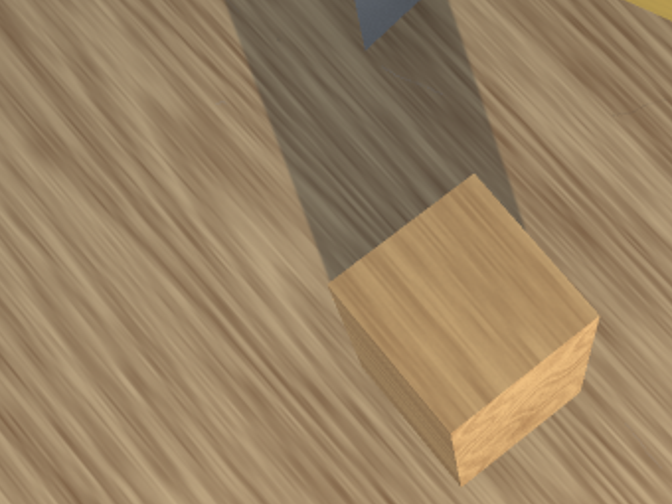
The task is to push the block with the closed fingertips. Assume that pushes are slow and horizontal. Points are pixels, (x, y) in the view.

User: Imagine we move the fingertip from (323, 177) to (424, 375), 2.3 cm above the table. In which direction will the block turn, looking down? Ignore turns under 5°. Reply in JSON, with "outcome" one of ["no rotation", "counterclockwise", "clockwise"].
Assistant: {"outcome": "counterclockwise"}
